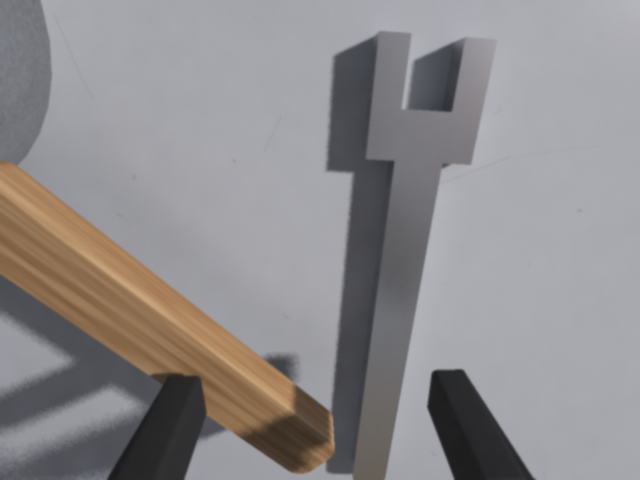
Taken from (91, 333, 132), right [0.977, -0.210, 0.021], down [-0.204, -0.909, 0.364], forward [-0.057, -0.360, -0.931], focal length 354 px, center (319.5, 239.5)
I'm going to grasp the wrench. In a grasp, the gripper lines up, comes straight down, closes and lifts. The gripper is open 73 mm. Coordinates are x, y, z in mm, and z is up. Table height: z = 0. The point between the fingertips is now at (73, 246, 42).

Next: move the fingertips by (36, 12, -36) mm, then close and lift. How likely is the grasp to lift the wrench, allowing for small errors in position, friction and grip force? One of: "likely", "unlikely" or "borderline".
likely

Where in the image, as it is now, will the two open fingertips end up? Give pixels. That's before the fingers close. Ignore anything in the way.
(307, 286) and (488, 283)

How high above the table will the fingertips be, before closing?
7 mm

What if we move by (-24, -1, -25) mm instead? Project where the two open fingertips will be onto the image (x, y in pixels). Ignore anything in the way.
(166, 359) and (350, 355)

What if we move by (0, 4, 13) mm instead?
(186, 417) and (440, 411)
